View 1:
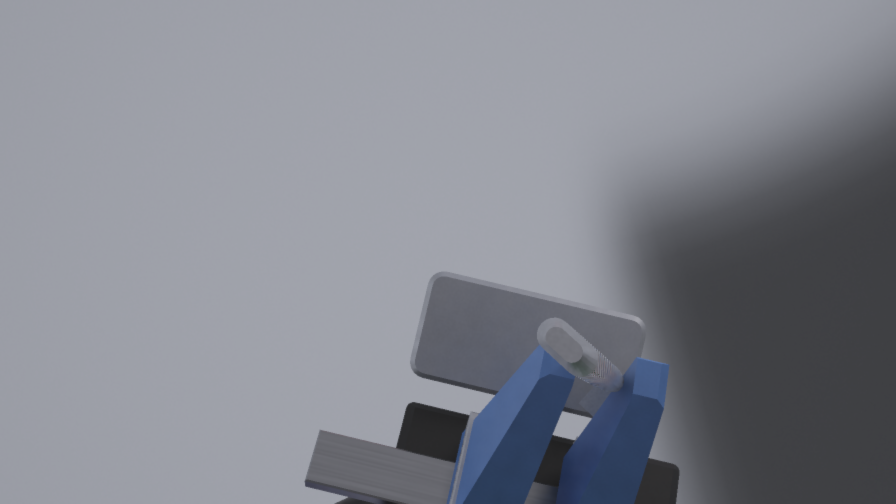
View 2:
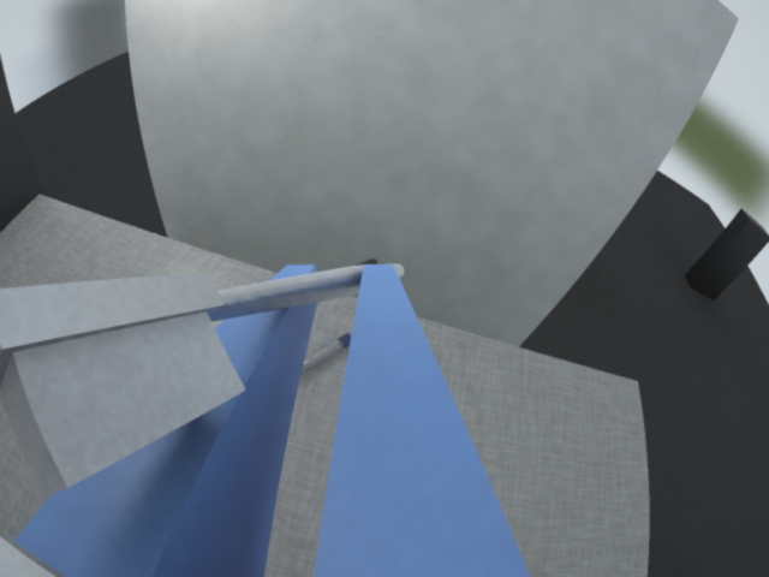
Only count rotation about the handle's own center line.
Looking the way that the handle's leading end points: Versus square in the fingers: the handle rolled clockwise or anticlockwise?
Anticlockwise
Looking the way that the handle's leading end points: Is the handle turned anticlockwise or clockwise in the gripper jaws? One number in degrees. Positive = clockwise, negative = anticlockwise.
-30
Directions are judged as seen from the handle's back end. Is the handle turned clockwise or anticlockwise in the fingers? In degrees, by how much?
Anticlockwise, 30 deg
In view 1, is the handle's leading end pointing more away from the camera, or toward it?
Toward
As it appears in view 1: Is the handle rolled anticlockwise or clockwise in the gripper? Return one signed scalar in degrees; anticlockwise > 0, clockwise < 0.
-30
